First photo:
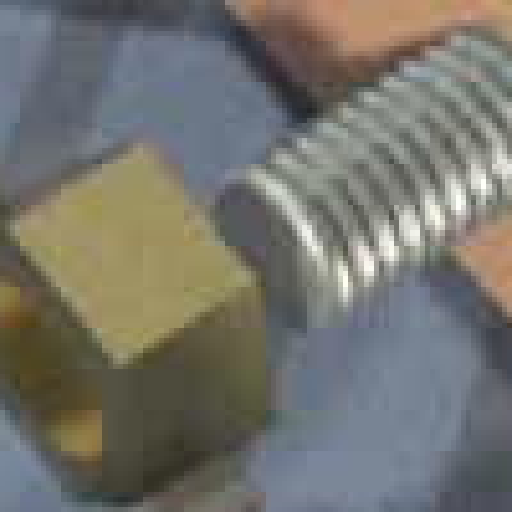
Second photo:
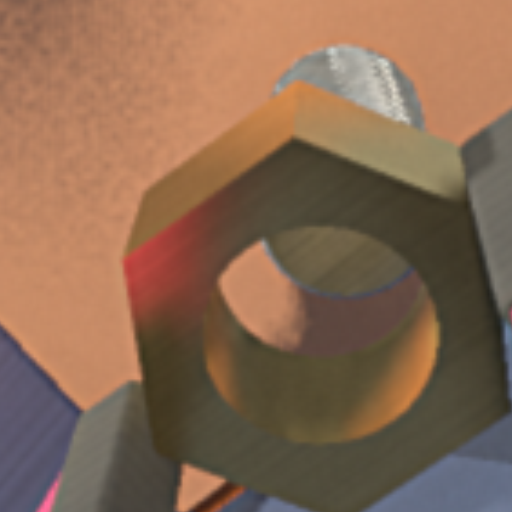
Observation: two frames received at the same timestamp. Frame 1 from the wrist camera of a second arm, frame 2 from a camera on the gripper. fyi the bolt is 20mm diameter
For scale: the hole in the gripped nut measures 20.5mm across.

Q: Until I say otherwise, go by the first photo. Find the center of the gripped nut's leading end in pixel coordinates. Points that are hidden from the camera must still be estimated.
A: (173, 289)
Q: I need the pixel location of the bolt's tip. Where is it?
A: (268, 257)
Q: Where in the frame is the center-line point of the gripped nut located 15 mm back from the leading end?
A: (58, 361)
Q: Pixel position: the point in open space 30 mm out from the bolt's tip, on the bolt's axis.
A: (42, 402)
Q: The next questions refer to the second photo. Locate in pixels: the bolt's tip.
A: (346, 214)
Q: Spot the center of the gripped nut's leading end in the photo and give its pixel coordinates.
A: (321, 260)
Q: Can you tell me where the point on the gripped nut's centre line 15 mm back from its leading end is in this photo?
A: (320, 327)
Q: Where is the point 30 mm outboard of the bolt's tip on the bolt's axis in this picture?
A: (350, 338)
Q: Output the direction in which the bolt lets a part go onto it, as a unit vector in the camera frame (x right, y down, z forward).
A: [-0.02, -0.25, 0.97]
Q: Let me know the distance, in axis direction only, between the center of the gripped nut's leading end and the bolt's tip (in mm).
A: 11.3 mm
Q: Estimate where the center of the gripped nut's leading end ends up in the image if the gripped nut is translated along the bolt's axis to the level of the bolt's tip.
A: (321, 218)
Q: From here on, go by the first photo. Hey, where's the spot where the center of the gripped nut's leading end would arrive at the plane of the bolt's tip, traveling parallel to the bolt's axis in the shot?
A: (257, 235)
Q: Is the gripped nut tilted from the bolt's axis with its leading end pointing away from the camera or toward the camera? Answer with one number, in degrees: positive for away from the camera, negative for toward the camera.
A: -1
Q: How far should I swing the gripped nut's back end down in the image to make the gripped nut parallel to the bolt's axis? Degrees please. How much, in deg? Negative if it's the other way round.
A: 0
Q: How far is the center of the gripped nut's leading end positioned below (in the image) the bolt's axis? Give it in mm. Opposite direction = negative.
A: -2.6
